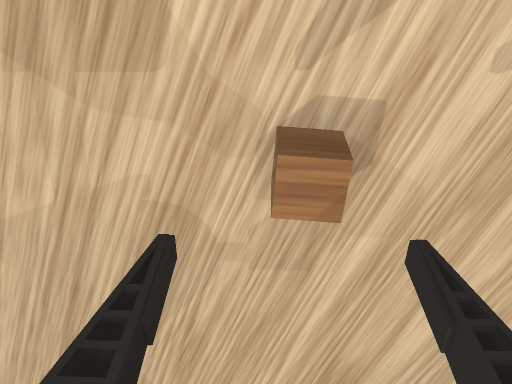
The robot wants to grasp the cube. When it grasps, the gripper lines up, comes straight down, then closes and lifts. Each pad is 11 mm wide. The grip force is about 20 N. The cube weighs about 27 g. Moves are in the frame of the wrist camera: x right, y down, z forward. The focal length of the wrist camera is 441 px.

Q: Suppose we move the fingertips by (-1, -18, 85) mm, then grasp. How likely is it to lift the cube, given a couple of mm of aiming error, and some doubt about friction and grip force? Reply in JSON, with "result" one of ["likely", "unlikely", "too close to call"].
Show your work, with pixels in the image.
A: Open fingertips: (201, 195) and (352, 198)
Their height above the table: 9 mm
Way in: clear.
The fingers overlap it by 26 mm from their tips.
They meet a corner or a slope.
That's too steep for friction to hold.
Answer: {"result": "unlikely"}

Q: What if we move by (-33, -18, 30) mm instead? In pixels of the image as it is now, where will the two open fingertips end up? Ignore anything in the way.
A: (112, 195) and (306, 199)

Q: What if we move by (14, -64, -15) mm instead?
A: (209, 58) and (464, 62)

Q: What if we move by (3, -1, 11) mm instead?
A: (189, 240) and (404, 245)

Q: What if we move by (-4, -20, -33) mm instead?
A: (143, 192) and (433, 198)

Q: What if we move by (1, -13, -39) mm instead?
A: (153, 218) and (457, 224)

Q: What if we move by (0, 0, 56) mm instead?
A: (196, 232) and (367, 235)

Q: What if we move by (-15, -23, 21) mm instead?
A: (150, 183) and (353, 187)

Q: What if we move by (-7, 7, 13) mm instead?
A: (164, 260) and (377, 265)
